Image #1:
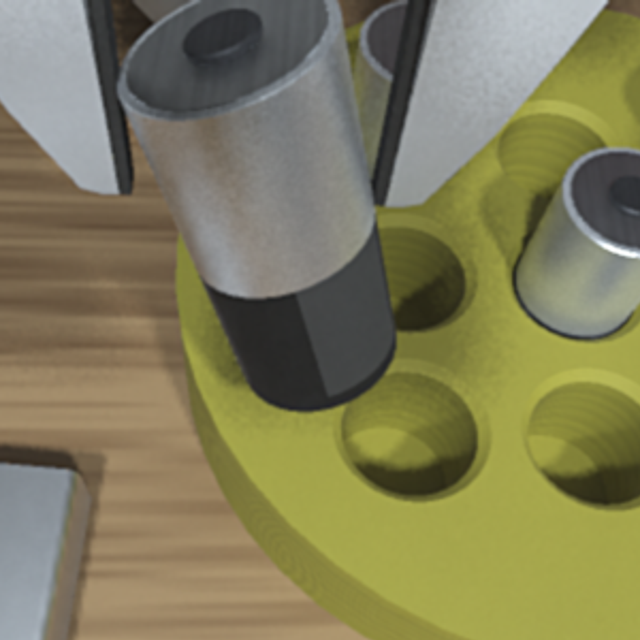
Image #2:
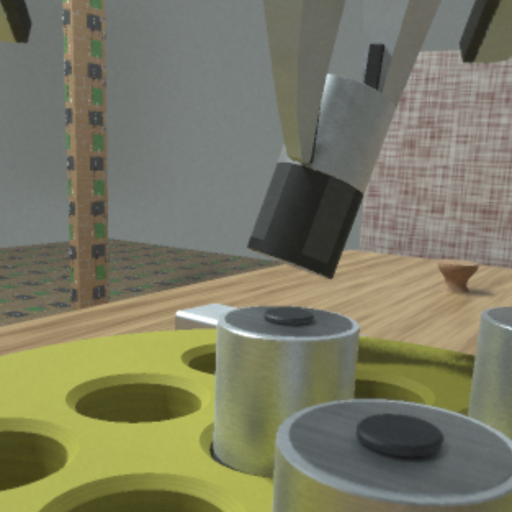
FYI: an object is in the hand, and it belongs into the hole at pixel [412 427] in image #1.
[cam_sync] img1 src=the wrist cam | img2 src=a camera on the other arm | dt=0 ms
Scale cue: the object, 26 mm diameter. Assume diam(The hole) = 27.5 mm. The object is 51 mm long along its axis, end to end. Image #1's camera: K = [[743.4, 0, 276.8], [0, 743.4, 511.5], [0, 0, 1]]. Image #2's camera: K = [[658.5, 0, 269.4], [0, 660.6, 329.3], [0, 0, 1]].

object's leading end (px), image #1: [318, 351]
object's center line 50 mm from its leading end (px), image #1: [224, 43]
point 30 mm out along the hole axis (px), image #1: [454, 339]
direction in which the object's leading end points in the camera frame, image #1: [0.25, 0.50, 0.83]
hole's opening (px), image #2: [240, 358]
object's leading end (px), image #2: [289, 264]
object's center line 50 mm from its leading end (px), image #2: [352, 94]
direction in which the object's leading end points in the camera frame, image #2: [-0.35, 0.93, 0.07]
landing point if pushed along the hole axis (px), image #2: [284, 343]
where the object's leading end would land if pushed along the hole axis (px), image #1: [306, 418]
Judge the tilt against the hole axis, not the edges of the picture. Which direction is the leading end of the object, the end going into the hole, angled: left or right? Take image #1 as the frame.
right
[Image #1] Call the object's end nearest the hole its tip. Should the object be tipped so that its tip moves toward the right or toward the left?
Its tip should move toward the left.
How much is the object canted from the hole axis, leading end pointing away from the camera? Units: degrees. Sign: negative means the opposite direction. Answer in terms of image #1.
-4
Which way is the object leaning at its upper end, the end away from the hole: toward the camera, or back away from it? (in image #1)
Back away from it
